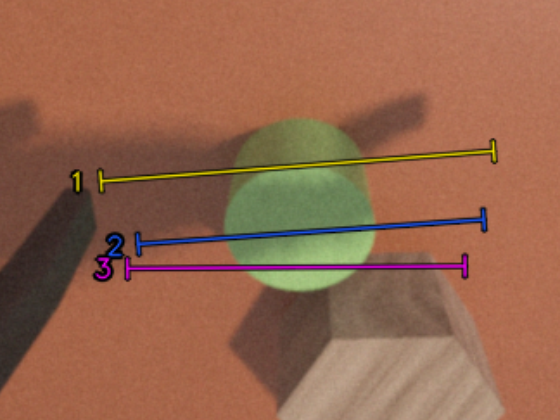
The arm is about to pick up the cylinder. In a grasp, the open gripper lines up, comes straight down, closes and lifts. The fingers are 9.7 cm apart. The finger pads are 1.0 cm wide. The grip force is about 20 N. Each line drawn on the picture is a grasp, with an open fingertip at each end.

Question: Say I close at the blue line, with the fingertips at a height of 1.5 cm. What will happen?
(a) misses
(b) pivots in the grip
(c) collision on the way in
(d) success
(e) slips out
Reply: d
